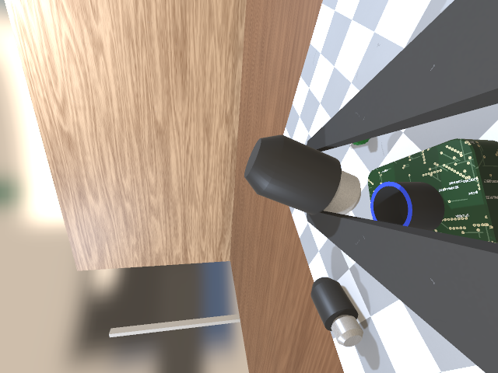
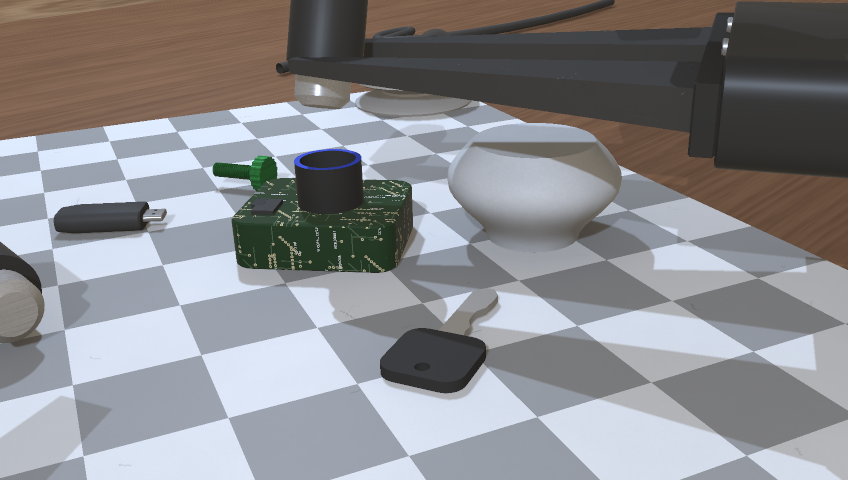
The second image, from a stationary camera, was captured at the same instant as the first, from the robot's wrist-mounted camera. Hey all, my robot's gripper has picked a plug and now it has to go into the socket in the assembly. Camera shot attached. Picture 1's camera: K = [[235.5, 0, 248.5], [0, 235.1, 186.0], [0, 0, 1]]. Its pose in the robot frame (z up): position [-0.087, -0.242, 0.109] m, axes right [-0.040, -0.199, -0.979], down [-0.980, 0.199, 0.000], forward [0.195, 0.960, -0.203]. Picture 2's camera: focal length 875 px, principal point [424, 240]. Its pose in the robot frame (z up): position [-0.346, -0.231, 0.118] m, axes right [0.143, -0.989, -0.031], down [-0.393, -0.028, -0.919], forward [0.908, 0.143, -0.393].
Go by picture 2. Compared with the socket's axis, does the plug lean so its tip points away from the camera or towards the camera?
towards

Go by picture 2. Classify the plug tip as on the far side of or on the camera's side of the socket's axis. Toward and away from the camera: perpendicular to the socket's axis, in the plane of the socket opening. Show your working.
Picture 2: tip at [321, 106], socket at [327, 159]
Picture 1: tip at [350, 197], socket at [389, 207]
Let g be the gap along the axis, d the offset away from picture 2's camera, and s the offset to the right in picture 2
s ≈ -0.8 mm
In picture 2 it looks 17.1 mm out along the axis: 0.95 g + 0.3 d = 17.1
In picture 1 it looks -4.5 mm across the axis (down is positive): -0.93 d - 0.36 s = -4.5
Solving: g = 16.4 mm, d = 5.1 mm
=> far side
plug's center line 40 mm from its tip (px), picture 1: [263, 162]
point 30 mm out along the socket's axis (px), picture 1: [323, 209]
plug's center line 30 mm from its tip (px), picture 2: [328, 13]
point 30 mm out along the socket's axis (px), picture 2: [320, 68]
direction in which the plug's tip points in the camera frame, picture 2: [-0.08, 0.99, 0.06]
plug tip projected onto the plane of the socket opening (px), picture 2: [325, 154]
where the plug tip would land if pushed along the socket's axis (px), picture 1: [383, 197]

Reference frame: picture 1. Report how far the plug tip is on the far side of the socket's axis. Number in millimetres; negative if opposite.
+2.6
